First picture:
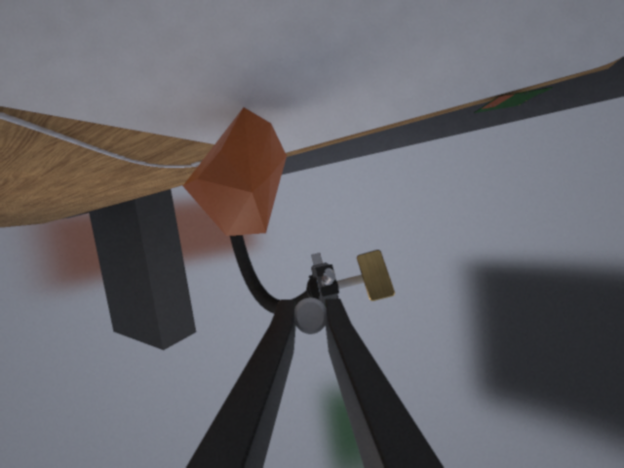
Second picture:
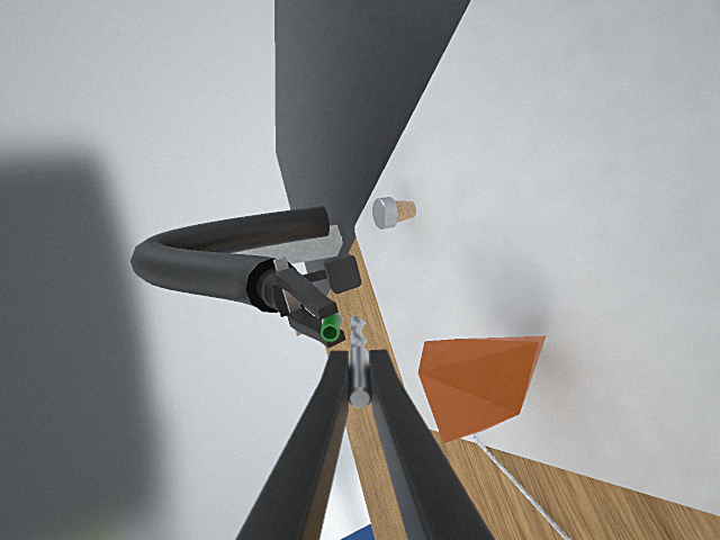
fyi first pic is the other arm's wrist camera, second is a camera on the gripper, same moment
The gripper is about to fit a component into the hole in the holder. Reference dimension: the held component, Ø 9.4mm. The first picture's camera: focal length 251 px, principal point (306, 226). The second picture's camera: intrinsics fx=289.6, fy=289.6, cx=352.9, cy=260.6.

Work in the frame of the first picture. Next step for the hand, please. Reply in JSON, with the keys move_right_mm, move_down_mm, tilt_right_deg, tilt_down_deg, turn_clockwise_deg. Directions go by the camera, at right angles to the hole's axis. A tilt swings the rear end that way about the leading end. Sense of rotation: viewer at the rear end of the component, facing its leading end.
{"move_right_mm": -14.3, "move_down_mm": 24.4, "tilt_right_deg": -1, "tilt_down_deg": -1, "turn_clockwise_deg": 0}
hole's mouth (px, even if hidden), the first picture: (310, 312)
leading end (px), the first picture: (330, 274)
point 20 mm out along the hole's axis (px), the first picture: (310, 311)
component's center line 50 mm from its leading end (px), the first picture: (327, 279)
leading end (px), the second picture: (358, 320)
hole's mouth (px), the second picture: (330, 332)
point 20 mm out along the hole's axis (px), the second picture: (327, 346)
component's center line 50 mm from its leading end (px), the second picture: (359, 362)
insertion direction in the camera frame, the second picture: [-0.01, -0.21, 0.98]
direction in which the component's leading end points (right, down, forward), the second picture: [0.01, -0.19, 0.98]
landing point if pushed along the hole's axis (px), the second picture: (357, 307)
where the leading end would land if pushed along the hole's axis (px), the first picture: (333, 270)

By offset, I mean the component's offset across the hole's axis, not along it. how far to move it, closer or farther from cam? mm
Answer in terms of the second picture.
farther, 21 mm

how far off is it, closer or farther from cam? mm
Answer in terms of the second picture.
closer, 21 mm
